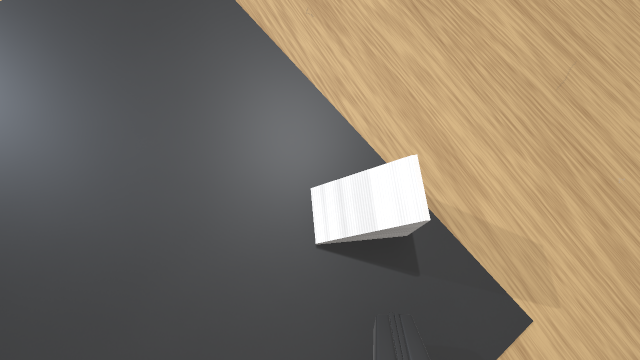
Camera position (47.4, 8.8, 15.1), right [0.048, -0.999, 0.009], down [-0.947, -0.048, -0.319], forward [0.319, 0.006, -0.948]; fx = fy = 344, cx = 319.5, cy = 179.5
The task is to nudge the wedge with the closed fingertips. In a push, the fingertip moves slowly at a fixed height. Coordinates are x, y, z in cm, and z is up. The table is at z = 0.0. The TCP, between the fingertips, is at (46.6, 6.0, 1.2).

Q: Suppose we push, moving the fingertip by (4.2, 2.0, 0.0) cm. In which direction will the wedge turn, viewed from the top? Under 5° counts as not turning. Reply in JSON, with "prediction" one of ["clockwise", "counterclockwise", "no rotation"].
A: {"prediction": "clockwise"}
